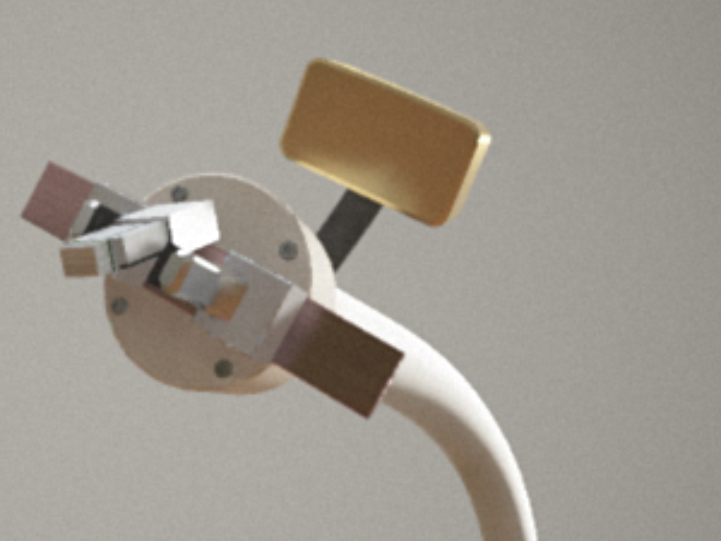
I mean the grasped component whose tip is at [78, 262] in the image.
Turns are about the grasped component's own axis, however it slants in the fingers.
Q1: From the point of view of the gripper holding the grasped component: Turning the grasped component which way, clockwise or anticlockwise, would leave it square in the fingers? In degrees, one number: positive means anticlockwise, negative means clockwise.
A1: +30
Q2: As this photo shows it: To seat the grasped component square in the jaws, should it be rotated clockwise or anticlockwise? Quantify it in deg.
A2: 30° clockwise
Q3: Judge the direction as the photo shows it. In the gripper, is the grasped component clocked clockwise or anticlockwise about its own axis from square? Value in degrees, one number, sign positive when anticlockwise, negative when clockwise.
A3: +30
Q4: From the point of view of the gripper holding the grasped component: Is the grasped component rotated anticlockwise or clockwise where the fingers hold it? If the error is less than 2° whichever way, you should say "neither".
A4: Clockwise
